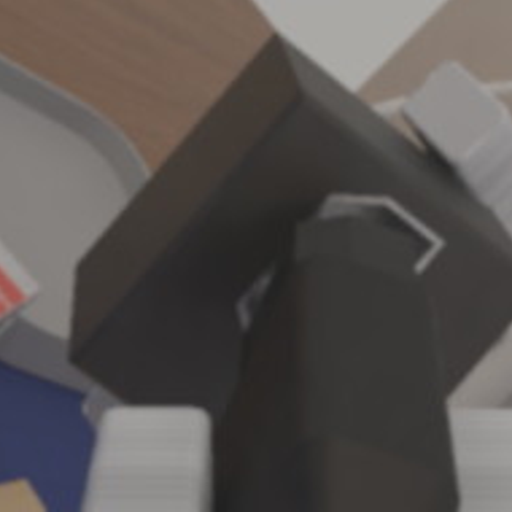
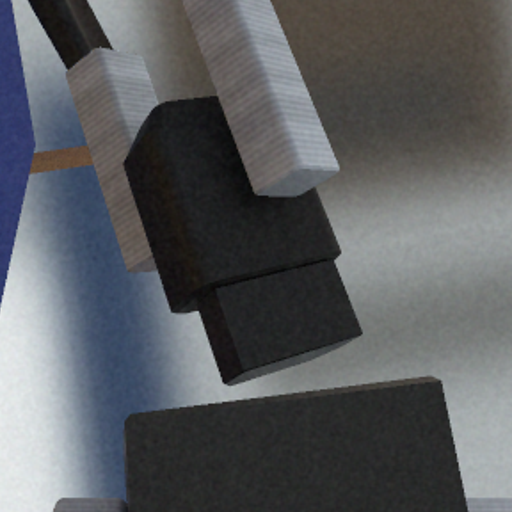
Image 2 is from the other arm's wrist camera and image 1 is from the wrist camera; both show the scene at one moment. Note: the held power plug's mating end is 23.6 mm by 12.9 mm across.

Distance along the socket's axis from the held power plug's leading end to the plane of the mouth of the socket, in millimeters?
8.0 mm
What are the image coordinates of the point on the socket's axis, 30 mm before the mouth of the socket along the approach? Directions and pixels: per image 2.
(272, 230)
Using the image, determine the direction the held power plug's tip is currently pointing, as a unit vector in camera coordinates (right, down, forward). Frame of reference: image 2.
[0.35, 0.88, -0.33]
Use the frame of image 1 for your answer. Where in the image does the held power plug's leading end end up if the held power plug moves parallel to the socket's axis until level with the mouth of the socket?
(311, 269)
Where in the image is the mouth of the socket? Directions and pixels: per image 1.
(330, 285)
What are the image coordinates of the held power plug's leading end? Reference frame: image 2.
(287, 363)
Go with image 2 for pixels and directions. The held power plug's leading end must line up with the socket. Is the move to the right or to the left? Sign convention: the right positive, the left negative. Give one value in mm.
+0.5
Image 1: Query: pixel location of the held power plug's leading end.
(320, 297)
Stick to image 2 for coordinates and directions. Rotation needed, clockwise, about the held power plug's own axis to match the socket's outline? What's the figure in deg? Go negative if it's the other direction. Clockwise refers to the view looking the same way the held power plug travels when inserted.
+19
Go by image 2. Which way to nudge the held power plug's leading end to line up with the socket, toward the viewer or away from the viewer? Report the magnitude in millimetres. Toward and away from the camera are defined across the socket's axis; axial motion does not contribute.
3.2 mm toward
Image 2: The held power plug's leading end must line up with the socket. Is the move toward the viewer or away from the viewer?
toward
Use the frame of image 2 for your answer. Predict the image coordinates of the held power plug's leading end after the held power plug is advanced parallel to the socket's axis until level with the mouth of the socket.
(295, 413)
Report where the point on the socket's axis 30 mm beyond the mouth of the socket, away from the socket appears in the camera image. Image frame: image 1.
(373, 411)
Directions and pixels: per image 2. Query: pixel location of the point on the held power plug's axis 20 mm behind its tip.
(247, 251)
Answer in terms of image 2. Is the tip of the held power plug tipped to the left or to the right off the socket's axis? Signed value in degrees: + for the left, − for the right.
-12
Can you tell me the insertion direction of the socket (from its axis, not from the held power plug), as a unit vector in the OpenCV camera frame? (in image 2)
[0.14, 0.91, -0.39]
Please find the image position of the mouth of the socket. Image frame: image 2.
(297, 410)
